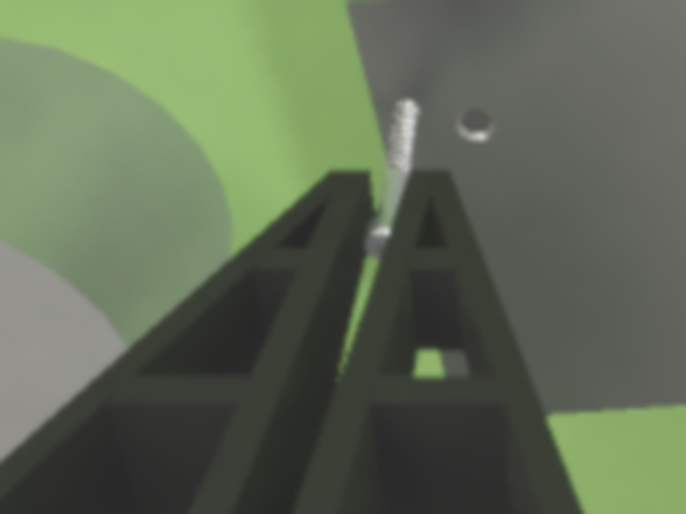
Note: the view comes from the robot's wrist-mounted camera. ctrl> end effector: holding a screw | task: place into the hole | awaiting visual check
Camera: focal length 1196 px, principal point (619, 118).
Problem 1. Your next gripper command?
Swing the screw's back end 3.1° to the left, pivoting on its tip. Shift the screw 9.1 mm to the right. Then push it straight in.
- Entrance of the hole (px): (475, 124)
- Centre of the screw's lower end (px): (406, 109)
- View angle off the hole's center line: 35.2°
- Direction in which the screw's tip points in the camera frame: [-0.06, -0.56, 0.82]
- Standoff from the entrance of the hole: 0.2 mm
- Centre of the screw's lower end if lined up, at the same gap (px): (475, 125)
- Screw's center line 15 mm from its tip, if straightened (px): (388, 179)
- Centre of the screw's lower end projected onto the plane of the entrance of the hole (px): (407, 108)
